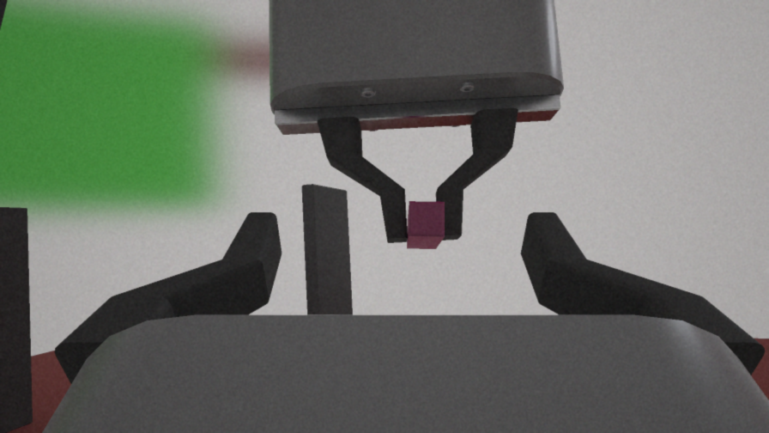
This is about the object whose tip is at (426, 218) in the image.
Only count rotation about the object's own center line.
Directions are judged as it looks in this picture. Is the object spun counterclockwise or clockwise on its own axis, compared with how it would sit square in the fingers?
clockwise
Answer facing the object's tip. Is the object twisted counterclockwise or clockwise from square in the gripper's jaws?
clockwise
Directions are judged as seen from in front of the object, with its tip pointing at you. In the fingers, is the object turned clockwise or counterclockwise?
clockwise
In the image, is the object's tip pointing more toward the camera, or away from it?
toward
